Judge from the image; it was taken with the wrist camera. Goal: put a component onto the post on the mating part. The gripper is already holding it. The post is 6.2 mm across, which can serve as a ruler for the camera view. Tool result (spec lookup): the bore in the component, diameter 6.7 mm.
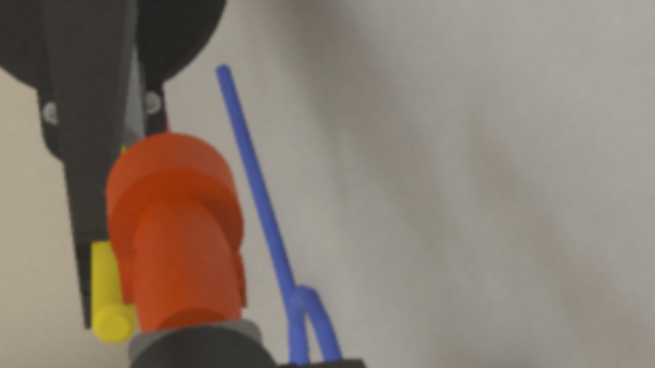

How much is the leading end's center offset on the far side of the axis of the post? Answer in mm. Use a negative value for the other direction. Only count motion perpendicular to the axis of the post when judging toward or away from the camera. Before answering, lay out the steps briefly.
Leading end at (170, 191), post at (114, 327)
Gap along the axis ≈ 0.3 mm
Pushed straight on, it lands at (170, 191)
Its miss has a component of 131.9 px to the near side
Scale that way ≈ 6.59 px/mm
Offset = 131.9 / 6.59 = 20.0 mm
Final answer: -20.0
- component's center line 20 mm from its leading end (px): (180, 254)
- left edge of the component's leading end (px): (106, 196)
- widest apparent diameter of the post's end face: 29 px
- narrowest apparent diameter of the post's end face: 26 px
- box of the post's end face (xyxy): [99, 314, 129, 340]
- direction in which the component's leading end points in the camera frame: [-0.11, -0.38, 0.92]
